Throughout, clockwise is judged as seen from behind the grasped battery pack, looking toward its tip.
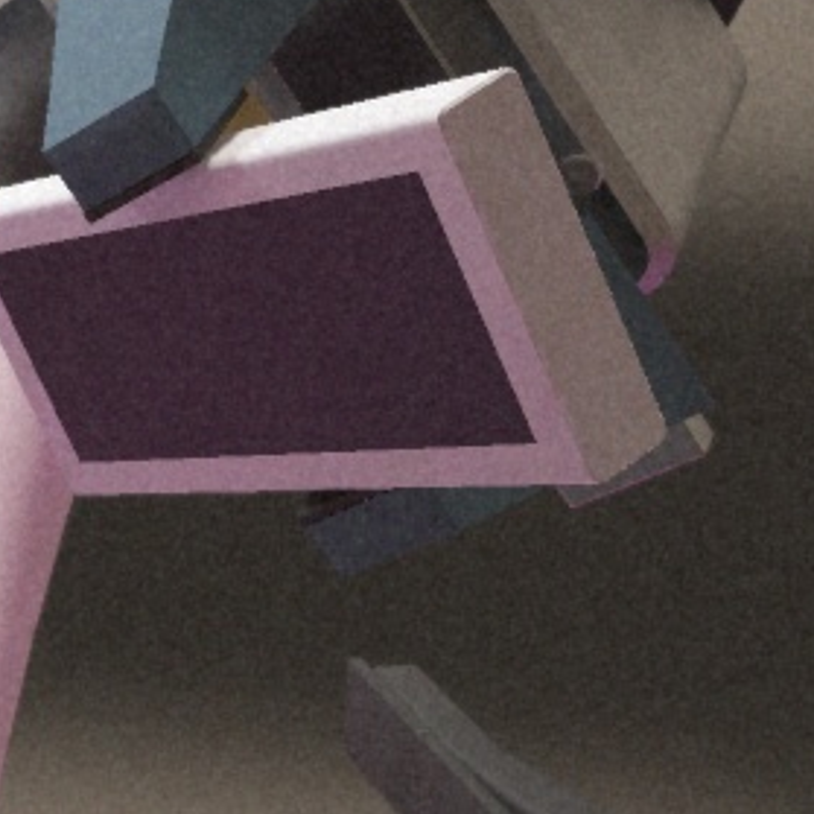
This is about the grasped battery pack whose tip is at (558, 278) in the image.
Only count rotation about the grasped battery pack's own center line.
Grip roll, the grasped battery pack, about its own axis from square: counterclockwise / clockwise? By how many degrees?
9° counterclockwise
